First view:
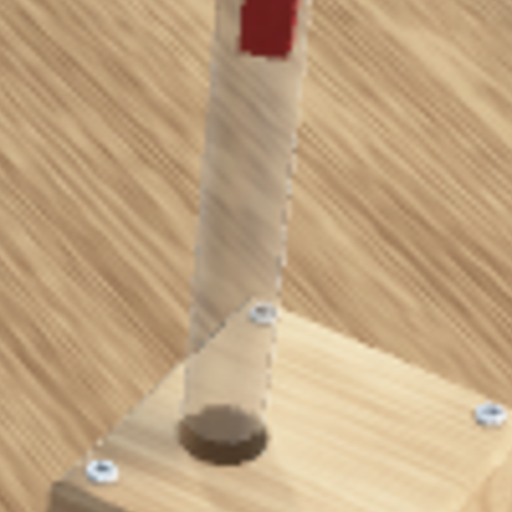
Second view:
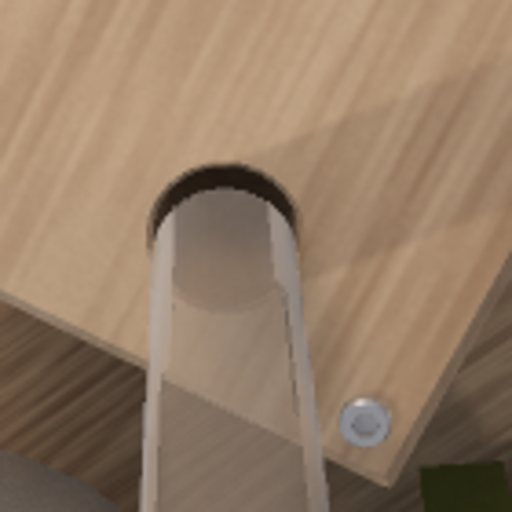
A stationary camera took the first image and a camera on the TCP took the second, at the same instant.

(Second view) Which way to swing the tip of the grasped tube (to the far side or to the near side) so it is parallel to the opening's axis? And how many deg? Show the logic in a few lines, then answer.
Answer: Tip at (224, 253)
30 mm back along its center line: (230, 397)
If it were straight, that would be at (215, 393)
The difference has a component of 2.5 px to the far side
At about 12.71 px/mm, that's 2.5 / 12.71 = 0.2 mm
Its tail end leans asin(0.2 / 30) = 0° that way
So: 0°

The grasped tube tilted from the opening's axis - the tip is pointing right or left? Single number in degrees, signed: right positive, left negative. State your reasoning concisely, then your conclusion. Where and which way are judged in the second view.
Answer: Tip at (224, 253)
30 mm back along its center line: (230, 397)
If it were straight, that would be at (215, 393)
The difference has a component of 15.1 px right
At about 13.61 px/mm, that's 15.1 / 13.61 = 1.1 mm
Its tail end leans asin(1.1 / 30) = 2° that way, so its tip points left
So: -2

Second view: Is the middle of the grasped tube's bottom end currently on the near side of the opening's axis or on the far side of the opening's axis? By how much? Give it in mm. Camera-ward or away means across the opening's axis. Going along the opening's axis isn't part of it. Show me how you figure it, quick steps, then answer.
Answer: The second view: tip at (224, 253), opening at (225, 238)
The first view: tip at (223, 417), opening at (222, 435)
Let g be the gap along the axis, d the offset away from the second view's camera, and s the offset to the right in the second view
s ≈ 0.0 mm
In the second view it looks 1.3 mm out along the axis: 0.34 g + 0.94 d = 1.3
In the first view it looks 2.7 mm out along the axis: 0.76 g + 0.05 d - 0.65 s = 2.7
Solving: g = 3.5 mm, d = 0.1 mm
So: 0.1 mm to the far side
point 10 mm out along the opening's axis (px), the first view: (228, 383)
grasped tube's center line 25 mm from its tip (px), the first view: (236, 287)
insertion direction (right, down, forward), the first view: [0.00, 0.73, 0.68]
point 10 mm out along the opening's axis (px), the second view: (222, 278)
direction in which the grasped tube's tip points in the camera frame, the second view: [0.04, -0.21, 0.98]
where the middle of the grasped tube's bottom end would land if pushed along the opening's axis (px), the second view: (225, 239)
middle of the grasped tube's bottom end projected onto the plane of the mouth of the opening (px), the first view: (222, 434)
